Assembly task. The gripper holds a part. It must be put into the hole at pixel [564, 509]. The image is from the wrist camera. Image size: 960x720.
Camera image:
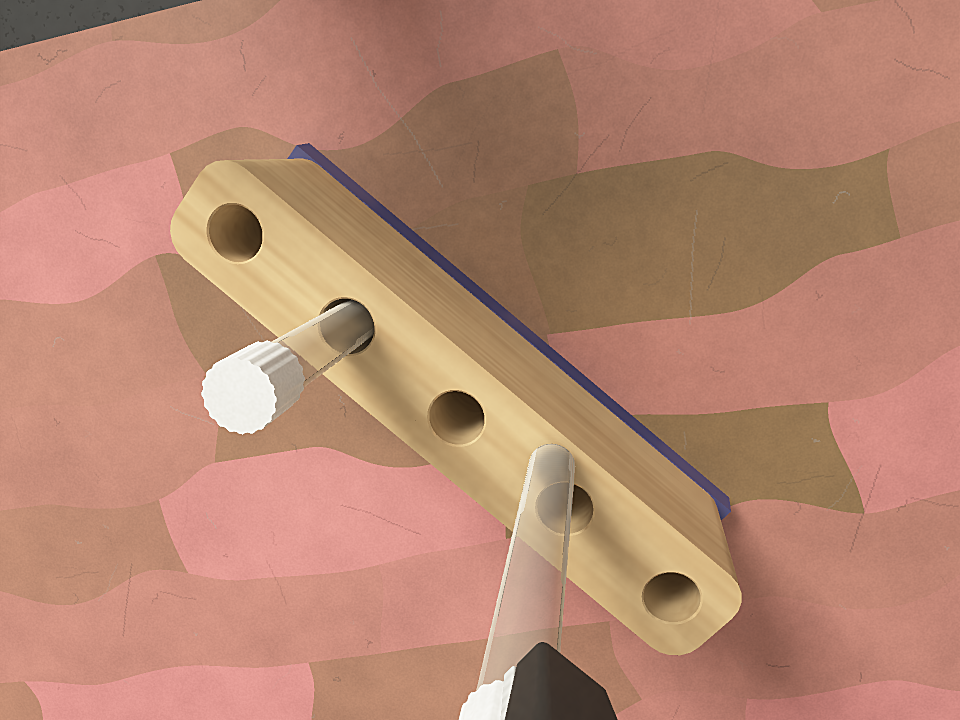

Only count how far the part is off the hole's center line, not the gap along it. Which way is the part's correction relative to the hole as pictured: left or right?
Right

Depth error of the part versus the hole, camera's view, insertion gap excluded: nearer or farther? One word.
nearer

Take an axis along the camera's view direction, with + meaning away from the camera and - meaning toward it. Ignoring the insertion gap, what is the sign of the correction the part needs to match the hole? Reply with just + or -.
+
